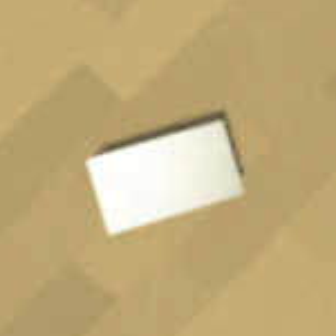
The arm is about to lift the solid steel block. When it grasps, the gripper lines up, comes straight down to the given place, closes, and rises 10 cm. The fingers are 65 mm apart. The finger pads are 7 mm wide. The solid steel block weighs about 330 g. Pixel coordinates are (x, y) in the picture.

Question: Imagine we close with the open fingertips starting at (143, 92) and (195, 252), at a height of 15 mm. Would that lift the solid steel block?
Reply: Yes
